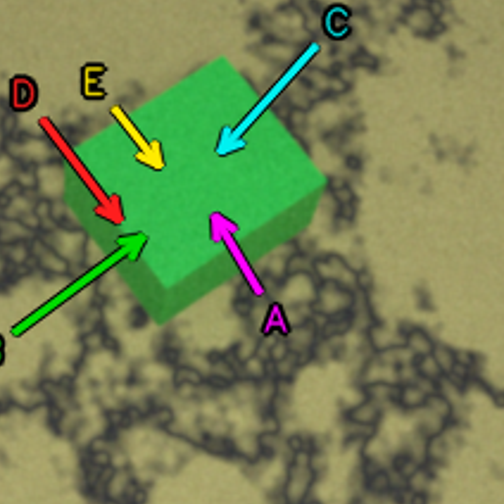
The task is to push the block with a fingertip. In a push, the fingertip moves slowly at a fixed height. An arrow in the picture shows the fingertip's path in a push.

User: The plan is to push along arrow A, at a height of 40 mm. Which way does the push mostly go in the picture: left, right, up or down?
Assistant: up

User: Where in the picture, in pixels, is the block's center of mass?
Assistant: (190, 190)

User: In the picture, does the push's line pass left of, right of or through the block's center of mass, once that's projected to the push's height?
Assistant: Through it

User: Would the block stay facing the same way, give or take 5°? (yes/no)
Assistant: yes
